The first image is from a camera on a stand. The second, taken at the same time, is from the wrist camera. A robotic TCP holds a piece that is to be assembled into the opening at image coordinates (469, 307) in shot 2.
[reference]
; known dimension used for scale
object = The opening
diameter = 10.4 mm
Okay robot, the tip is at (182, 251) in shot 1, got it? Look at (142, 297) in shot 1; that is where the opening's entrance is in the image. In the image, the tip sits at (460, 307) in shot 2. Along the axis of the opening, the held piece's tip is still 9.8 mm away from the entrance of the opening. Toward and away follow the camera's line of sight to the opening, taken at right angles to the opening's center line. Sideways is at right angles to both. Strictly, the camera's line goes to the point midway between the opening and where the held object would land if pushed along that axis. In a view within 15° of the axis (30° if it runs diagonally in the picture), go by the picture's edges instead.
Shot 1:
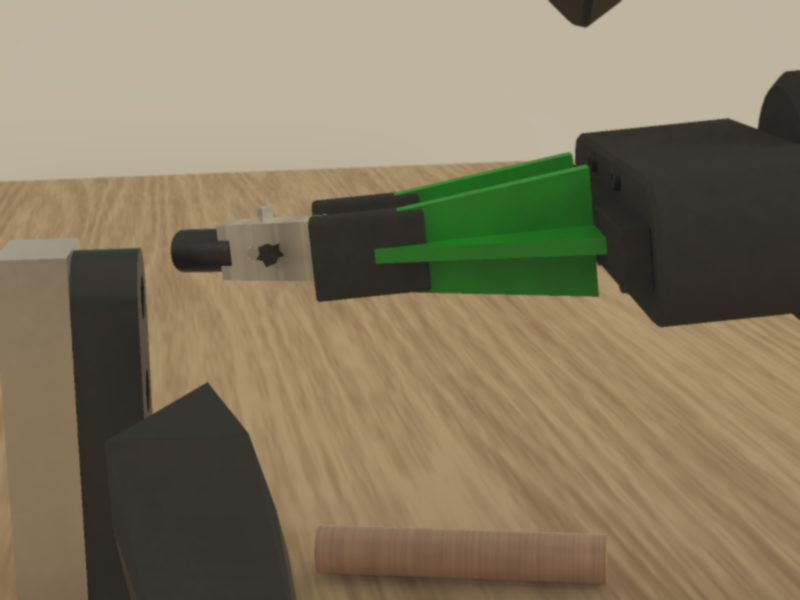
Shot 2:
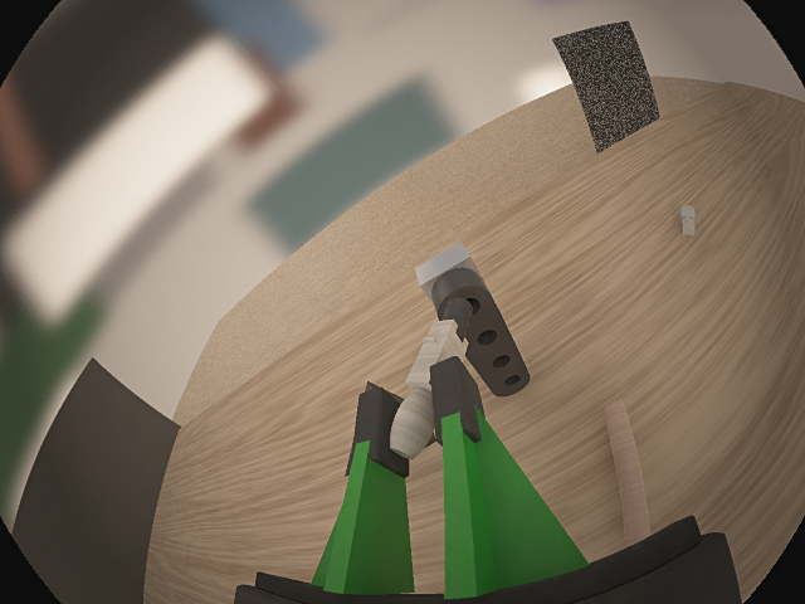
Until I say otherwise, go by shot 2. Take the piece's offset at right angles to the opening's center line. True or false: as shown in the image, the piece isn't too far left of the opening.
False

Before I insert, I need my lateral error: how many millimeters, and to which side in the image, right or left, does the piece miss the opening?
2.9 mm, left

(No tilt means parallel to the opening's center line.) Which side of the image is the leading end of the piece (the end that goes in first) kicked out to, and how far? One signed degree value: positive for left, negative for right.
-31°

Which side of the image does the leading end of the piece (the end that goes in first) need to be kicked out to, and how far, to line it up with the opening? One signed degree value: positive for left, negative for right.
31°

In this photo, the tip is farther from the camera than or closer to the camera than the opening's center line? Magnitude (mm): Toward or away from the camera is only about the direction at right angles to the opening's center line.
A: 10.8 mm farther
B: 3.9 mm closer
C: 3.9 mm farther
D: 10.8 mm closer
D

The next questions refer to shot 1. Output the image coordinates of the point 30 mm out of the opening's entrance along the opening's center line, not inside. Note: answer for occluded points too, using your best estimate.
(270, 292)

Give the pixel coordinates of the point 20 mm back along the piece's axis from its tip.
(255, 249)

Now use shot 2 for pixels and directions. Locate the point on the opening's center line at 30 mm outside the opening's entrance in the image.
(491, 358)

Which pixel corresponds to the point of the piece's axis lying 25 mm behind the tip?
(440, 360)

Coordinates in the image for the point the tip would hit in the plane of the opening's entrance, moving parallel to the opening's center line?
(454, 292)

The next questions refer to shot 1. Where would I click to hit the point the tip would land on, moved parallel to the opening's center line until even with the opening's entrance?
(139, 252)

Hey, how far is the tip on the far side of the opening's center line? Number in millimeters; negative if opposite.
-3.8

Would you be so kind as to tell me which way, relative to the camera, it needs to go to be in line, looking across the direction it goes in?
Away from the camera

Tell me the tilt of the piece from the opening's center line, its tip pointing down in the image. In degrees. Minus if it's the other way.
-1

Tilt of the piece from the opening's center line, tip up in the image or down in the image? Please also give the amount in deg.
1 degree up
